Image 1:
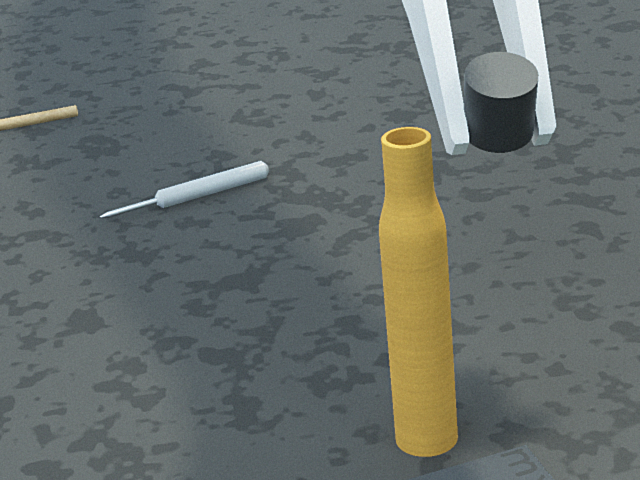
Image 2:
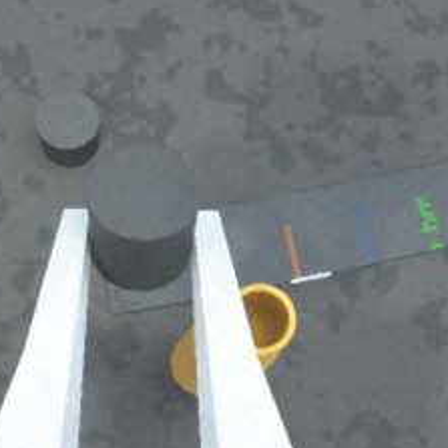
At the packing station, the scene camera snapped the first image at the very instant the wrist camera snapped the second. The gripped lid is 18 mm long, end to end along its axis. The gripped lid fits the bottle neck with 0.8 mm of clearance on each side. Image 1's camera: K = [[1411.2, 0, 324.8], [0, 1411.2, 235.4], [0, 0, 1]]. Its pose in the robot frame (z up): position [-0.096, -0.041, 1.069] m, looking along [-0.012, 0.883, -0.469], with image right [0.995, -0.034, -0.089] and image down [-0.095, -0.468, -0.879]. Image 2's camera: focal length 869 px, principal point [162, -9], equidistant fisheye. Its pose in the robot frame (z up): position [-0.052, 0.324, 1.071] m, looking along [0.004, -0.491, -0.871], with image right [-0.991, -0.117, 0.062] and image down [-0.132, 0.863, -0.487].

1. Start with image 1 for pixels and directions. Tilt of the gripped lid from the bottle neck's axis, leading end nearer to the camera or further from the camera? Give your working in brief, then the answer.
If it were straight, the gripped lid would be seen about 66° from end-on
It's seen about 49° from end-on
Its tail end leans 66 - 49 = 17° nearer to the camera, so its leading end points further from the camera
Answer: Further
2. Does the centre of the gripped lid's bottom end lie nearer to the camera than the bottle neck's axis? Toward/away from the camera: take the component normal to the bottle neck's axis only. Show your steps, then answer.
Image 1: leading end at [497, 130], bottle neck at [406, 136]
Image 2: leading end at [140, 246], bottle neck at [260, 319]
Let g be the gap along the axis, d the offset away from image 1's camera, and s the offset to the right in image 1
s ≈ 23.8 mm
In image 1 it looks 0.0 mm out along the axis: 0.91 g + 0.41 d - 0.01 s = 0.0
In image 2 it looks -8.5 mm out along the axis: 0.21 g - 0.74 d - 0.63 s = -8.5
Solving: g = 3.7 mm, d = -7.7 mm
Answer: Yes
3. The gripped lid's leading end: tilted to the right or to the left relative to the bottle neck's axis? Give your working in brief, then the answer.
Leading end at [497, 130]
10 mm back along its center line: [499, 99]
If it were straight, that would be at [496, 93]
The difference has a component of 2.7 px to the right
At about 4.0 px/mm, that's 2.7 / 4.0 = 0.7 mm
Its tail end leans asin(0.7 / 10) = 4° that way, so its leading end points to the left
Answer: Left
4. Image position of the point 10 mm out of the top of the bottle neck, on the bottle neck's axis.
[403, 101]
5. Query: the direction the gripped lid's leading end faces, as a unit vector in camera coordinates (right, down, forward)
[0.04, 0.71, 0.71]
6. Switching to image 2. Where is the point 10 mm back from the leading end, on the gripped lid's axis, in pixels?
[142, 217]
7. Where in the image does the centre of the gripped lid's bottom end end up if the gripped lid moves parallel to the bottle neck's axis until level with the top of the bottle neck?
[139, 251]
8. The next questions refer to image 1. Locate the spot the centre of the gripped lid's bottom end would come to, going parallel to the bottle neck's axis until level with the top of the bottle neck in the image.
[498, 144]
